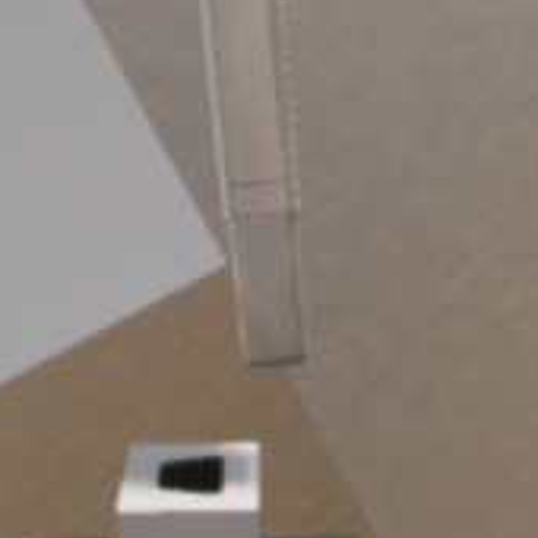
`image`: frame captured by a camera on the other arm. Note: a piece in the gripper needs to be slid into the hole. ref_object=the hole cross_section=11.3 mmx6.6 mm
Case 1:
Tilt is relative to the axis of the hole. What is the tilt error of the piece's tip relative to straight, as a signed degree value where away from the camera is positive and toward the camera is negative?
-12°
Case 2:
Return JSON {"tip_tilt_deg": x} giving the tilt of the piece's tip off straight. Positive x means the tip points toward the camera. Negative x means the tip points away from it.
{"tip_tilt_deg": 12}
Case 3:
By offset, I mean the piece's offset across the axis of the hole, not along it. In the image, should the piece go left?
Yes
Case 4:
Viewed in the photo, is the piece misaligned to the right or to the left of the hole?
Right
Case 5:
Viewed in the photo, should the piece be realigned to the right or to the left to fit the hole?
Left
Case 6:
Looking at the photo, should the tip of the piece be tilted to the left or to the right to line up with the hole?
To the left.
